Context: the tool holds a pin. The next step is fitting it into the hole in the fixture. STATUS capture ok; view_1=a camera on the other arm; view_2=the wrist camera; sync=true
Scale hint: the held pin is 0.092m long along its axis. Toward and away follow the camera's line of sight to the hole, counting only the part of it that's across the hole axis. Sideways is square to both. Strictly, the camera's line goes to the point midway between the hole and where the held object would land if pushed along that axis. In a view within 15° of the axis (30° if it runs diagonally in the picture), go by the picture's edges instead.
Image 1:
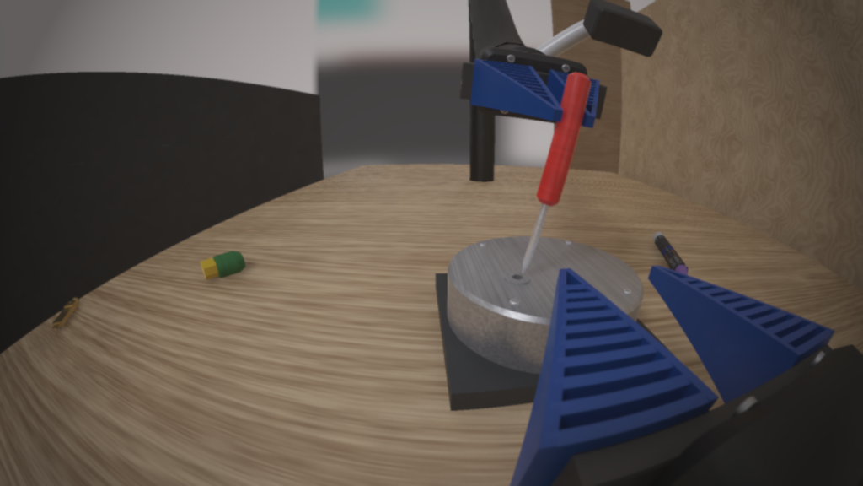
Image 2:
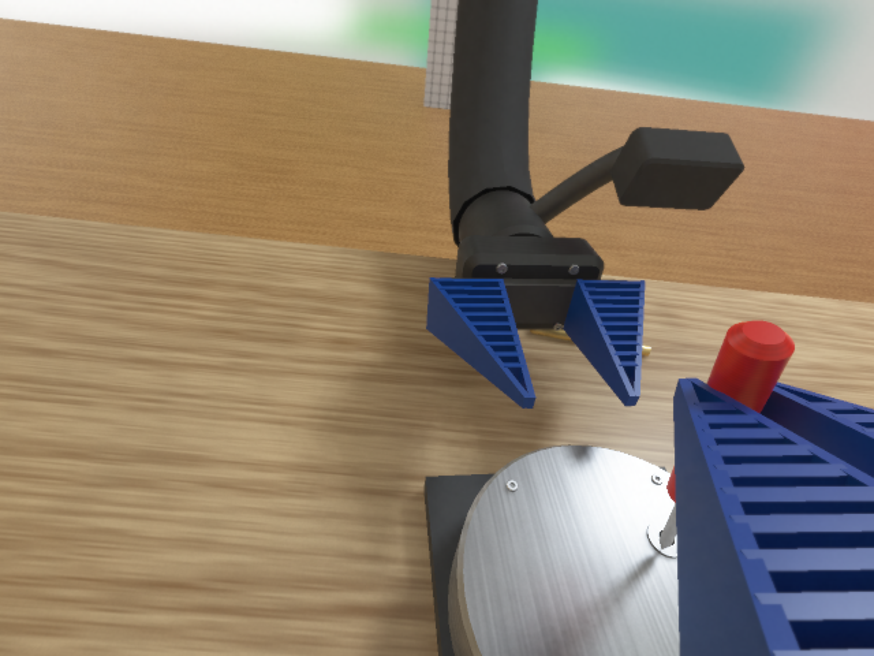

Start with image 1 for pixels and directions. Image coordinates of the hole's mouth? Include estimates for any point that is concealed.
(517,277)
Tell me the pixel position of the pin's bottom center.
(522,273)
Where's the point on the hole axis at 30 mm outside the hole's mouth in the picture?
(523,211)
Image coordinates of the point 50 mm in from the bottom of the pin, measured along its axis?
(556,167)
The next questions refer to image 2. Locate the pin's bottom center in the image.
(661,548)
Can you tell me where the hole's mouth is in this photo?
(666,537)
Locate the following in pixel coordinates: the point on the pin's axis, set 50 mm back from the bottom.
(702,462)
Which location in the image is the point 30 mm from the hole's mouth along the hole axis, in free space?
(714,490)
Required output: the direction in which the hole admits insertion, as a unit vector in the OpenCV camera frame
[-0.09, 0.74, 0.67]
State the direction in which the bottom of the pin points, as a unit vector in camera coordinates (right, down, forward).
[0.14, 0.73, 0.67]
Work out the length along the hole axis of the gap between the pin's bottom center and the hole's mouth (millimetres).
0.2 mm
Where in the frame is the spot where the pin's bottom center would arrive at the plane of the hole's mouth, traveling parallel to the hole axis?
(661,548)
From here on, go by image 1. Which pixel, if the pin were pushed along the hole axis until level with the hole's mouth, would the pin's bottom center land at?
(522,273)
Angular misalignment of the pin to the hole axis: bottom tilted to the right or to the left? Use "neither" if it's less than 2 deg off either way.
Left
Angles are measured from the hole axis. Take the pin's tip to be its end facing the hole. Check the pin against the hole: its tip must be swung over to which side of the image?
Right
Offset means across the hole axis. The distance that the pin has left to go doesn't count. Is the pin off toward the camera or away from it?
away
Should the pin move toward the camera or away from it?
toward
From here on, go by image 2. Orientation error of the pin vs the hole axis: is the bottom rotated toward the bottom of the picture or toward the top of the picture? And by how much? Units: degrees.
Down, 7.7 deg
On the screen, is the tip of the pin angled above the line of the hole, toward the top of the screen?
No
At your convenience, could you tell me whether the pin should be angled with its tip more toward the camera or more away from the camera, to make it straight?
Toward
